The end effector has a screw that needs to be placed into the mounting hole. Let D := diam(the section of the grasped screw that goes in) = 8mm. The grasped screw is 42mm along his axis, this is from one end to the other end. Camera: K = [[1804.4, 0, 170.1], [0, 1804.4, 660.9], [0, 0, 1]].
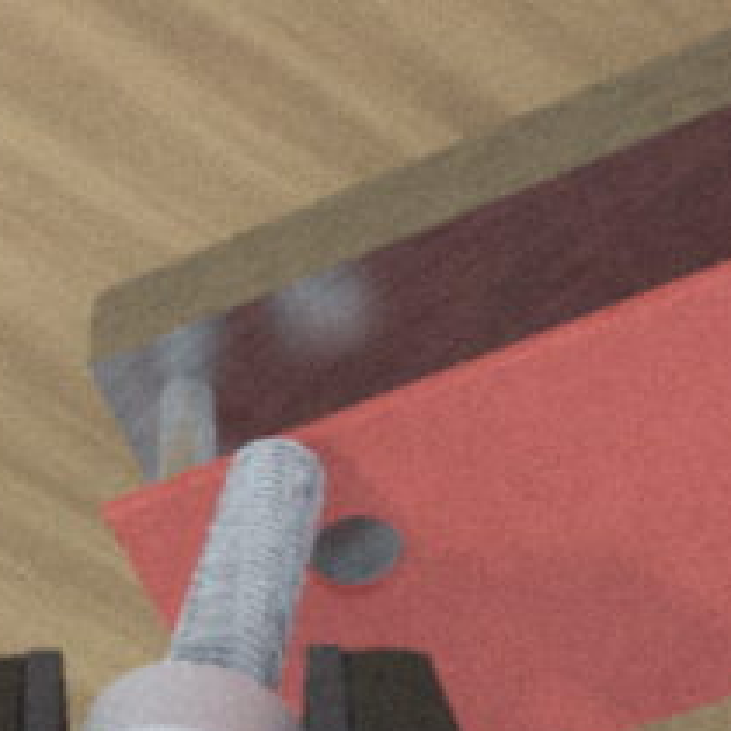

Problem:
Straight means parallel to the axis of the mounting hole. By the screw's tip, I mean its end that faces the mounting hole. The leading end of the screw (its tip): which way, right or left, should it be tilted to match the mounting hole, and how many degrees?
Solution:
Left, 11°
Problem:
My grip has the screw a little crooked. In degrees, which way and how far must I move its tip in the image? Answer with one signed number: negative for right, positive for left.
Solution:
11°
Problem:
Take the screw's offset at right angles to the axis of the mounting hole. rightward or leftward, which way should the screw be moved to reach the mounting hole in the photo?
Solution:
rightward
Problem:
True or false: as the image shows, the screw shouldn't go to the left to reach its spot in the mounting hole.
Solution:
True
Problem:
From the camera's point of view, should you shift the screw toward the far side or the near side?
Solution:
The far side
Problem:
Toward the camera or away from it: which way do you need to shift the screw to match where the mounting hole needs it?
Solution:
Away
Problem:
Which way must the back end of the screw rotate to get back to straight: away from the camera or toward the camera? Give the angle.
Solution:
Away from the camera, 2°
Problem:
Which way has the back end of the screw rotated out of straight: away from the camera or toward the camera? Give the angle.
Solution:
Toward the camera, 2°
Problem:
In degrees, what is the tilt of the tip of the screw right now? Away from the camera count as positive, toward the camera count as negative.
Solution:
+2°
